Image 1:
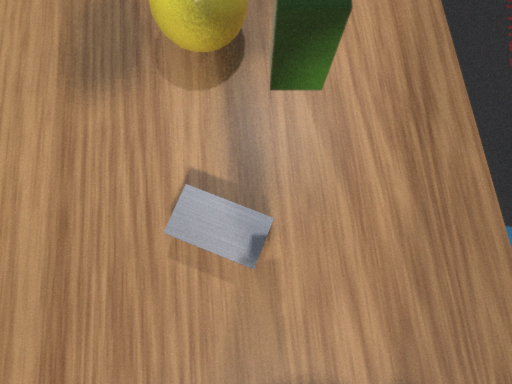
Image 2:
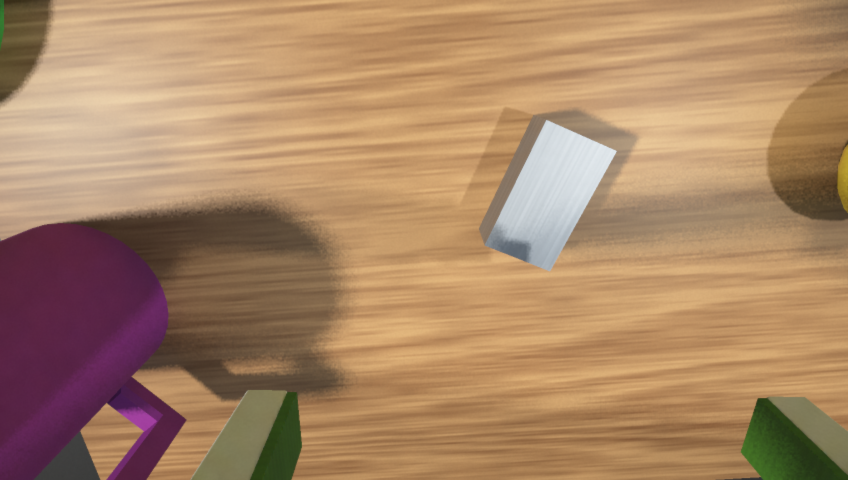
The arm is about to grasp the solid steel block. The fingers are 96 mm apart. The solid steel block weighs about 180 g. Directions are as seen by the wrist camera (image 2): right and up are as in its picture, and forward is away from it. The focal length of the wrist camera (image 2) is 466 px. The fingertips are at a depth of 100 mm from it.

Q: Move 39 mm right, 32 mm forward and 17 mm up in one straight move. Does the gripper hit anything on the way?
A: No

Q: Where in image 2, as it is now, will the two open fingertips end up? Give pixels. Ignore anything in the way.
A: (468, 314) and (806, 318)

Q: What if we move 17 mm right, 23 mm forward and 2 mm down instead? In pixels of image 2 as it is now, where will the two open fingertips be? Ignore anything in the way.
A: (387, 391) and (750, 396)

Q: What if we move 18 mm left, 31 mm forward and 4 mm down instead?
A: (266, 388) and (607, 393)
